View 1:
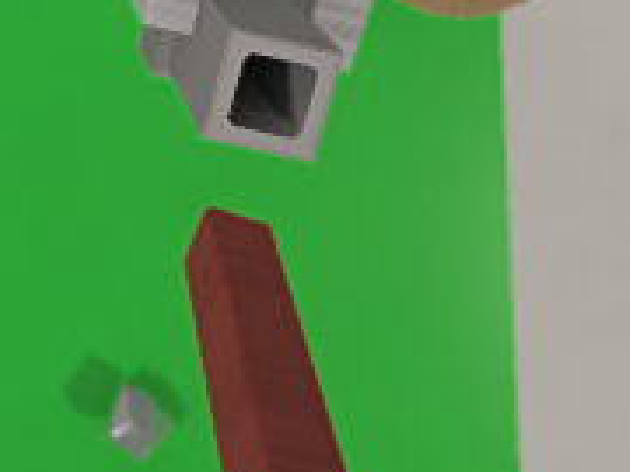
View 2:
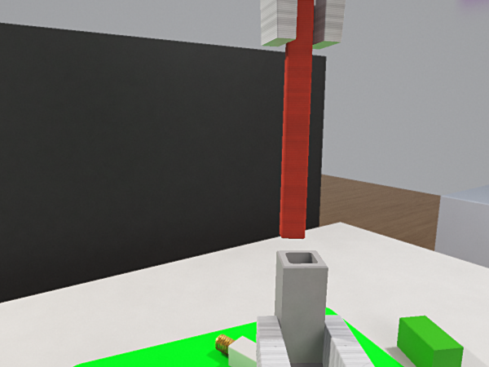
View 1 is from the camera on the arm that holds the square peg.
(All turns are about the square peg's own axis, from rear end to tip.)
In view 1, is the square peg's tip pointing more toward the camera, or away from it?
Away
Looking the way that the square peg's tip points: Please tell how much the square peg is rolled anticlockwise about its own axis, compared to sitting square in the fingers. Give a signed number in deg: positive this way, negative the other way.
-19
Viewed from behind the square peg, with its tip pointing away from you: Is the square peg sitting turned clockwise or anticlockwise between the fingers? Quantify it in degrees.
19 degrees clockwise
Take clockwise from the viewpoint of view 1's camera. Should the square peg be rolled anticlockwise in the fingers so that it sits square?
Yes
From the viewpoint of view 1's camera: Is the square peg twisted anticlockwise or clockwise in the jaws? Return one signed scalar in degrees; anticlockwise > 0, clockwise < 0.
-19
